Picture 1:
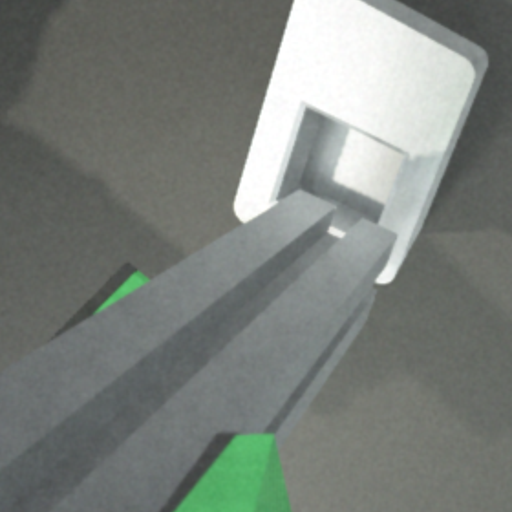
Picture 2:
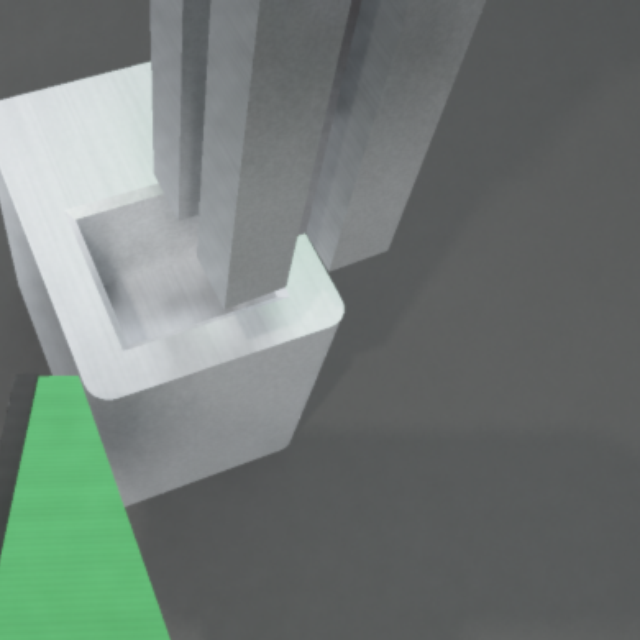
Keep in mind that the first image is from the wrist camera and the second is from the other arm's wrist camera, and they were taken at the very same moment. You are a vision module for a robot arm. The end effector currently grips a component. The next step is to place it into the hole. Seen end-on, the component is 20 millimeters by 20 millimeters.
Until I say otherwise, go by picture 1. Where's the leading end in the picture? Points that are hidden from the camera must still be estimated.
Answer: [334, 257]

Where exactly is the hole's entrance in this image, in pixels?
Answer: [338, 179]

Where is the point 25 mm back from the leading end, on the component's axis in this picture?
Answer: [296, 294]

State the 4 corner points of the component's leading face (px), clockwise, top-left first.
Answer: [299, 189], [398, 234], [366, 321], [271, 280]

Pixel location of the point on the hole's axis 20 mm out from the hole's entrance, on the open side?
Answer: [313, 199]

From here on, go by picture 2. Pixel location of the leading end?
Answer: [268, 211]

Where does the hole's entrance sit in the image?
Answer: [174, 252]

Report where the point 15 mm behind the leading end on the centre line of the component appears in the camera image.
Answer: [284, 115]

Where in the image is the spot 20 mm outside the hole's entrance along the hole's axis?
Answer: [181, 151]

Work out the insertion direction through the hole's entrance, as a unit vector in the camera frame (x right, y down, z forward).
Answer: [-0.05, 0.43, 0.90]

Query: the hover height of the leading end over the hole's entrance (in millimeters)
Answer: 18.1

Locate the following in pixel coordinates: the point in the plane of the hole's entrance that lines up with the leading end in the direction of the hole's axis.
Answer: [249, 296]

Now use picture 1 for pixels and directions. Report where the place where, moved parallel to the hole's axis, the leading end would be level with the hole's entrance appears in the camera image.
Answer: [353, 234]

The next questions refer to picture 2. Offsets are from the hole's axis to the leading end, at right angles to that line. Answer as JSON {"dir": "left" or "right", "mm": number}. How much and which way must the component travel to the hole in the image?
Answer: {"dir": "left", "mm": 10.7}

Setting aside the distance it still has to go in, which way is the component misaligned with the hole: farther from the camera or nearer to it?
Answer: Nearer

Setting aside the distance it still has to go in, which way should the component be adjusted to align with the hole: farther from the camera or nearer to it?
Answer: Farther

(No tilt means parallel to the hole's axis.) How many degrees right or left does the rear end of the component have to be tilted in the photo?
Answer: 2° right.

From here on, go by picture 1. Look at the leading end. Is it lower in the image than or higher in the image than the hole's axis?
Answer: Lower
